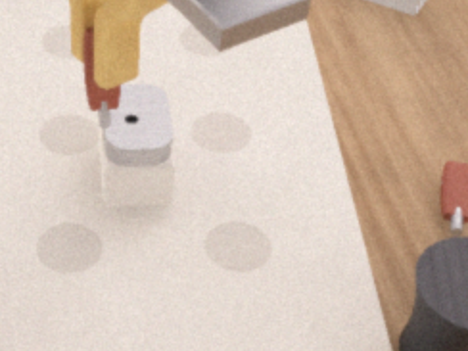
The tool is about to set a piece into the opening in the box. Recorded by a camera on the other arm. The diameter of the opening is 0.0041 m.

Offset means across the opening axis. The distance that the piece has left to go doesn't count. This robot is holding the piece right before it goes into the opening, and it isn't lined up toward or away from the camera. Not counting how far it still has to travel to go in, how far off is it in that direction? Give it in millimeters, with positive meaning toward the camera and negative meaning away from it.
+17.2 mm
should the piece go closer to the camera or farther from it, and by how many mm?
farther from the camera, 17.2 mm
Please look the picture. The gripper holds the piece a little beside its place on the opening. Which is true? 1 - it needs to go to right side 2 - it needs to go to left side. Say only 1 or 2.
1
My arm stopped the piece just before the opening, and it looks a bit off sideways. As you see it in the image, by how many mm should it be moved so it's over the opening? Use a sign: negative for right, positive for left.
-7.9 mm
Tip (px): (104, 125)
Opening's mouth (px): (131, 119)
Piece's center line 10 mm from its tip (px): (103, 95)
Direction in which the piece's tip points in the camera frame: [0.08, 0.69, 0.72]
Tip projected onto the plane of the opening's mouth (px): (104, 156)
